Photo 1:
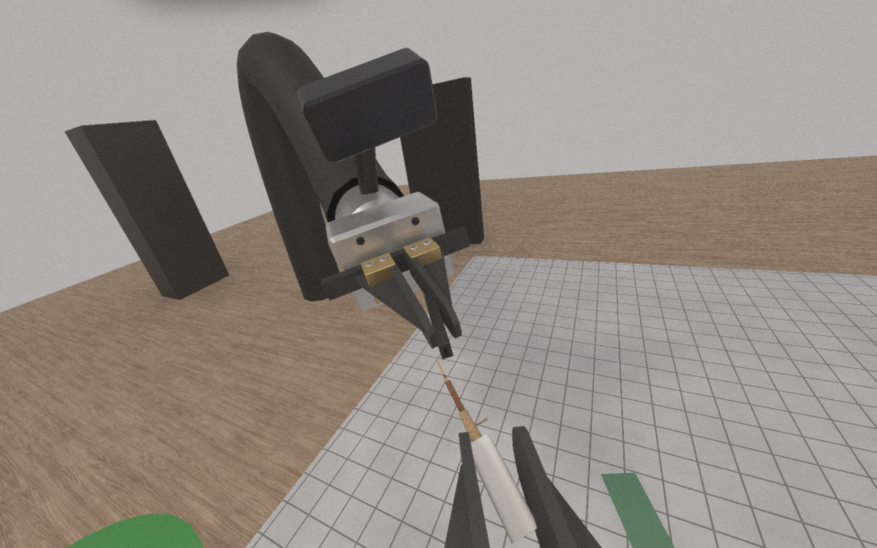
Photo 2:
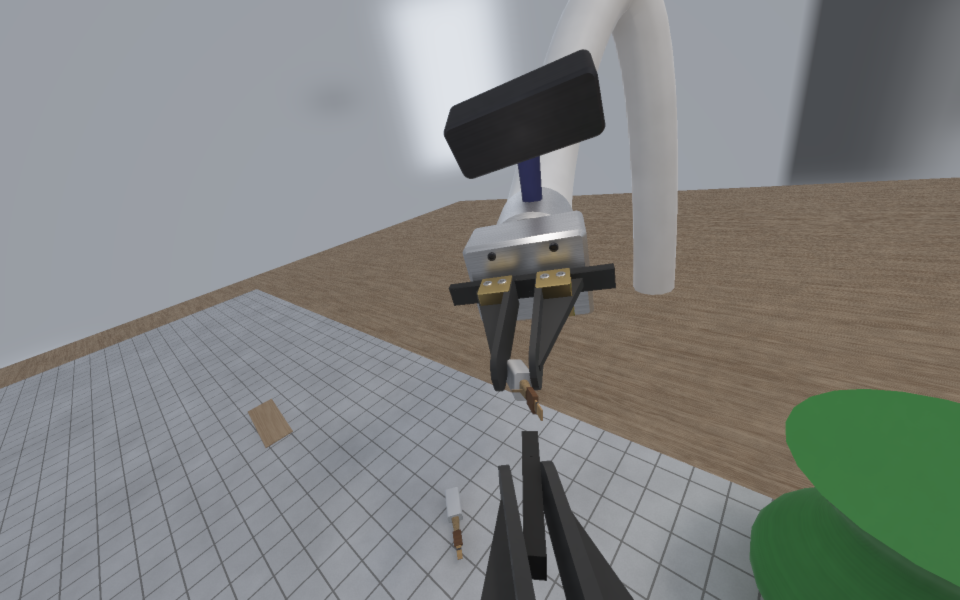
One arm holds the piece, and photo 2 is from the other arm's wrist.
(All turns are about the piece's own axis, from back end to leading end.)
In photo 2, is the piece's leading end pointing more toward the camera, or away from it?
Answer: toward
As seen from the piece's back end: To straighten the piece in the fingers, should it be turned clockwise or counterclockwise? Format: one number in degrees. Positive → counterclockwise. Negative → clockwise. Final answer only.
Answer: -8
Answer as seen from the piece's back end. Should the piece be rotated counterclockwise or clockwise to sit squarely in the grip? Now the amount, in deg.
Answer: 8 degrees clockwise
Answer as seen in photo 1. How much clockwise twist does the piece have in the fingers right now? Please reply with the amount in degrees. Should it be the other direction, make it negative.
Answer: -8
